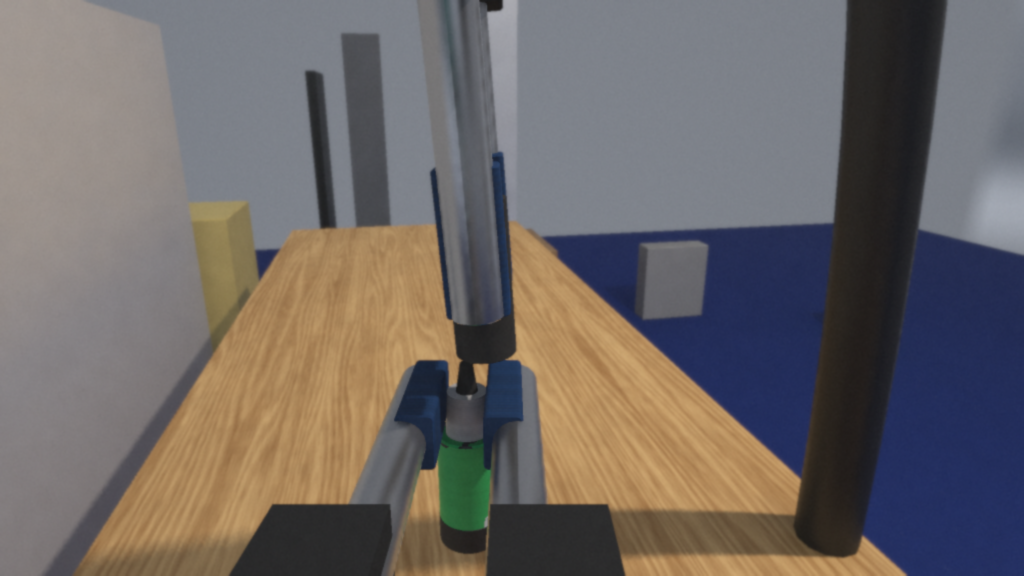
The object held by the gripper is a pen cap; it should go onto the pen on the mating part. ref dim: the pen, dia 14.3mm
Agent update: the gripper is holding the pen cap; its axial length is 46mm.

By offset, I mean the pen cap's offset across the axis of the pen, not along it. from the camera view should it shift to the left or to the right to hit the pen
to the left
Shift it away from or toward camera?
Away
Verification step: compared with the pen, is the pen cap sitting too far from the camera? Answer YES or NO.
NO
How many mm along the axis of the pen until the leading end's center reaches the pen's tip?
6.9 mm
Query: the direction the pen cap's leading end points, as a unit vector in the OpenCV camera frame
[0.06, 0.95, 0.31]
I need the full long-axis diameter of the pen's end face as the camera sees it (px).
14
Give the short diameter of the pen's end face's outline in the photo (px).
6
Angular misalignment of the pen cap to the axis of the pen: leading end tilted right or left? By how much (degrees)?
4 degrees right
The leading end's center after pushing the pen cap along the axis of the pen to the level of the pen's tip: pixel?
x=486, y=372
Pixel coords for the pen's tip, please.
x=466, y=362
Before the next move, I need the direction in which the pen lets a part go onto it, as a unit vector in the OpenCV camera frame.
[0.00, 0.95, 0.30]
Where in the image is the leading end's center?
x=486, y=351
